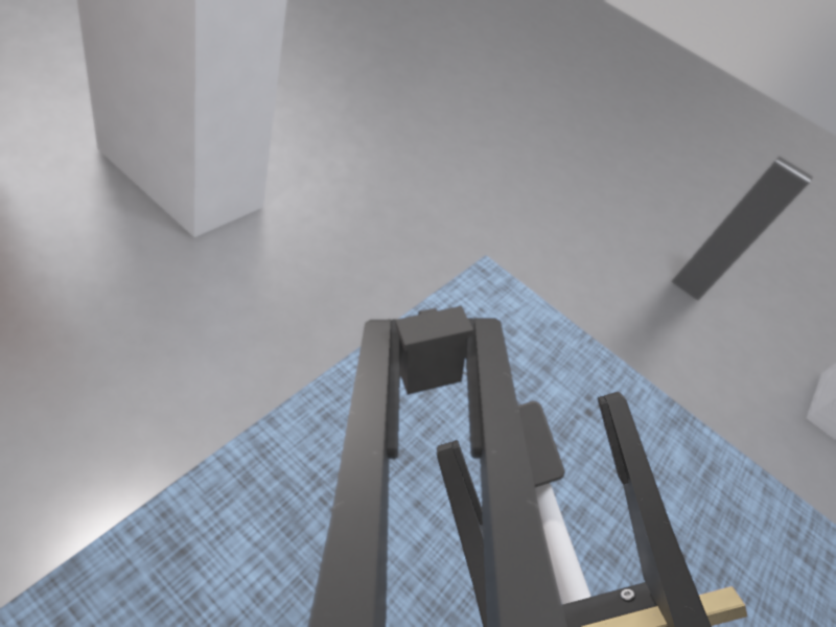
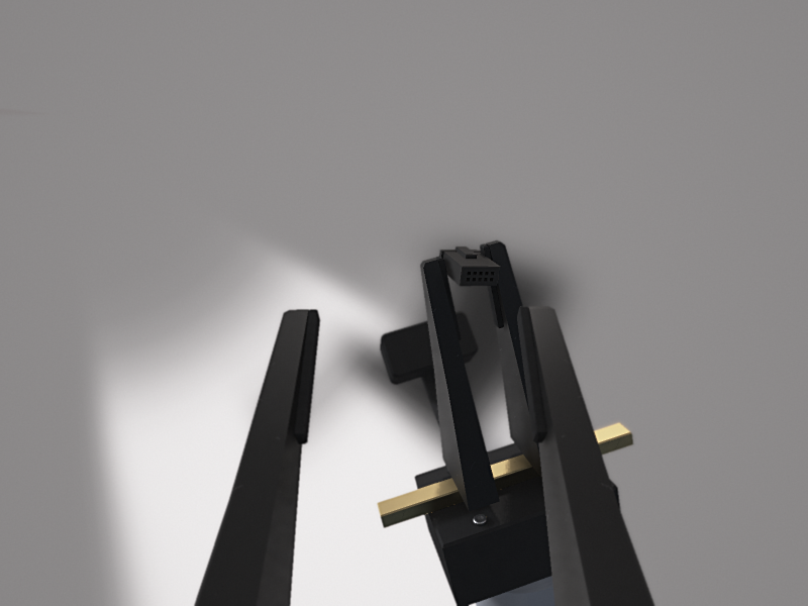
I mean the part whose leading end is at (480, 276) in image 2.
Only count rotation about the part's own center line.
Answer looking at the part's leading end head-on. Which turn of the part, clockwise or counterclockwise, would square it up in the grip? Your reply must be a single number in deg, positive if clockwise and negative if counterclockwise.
-17
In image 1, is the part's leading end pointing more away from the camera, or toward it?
Away
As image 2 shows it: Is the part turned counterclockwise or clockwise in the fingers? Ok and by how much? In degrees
Clockwise, 17°
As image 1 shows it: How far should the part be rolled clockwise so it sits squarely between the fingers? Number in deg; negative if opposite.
+17
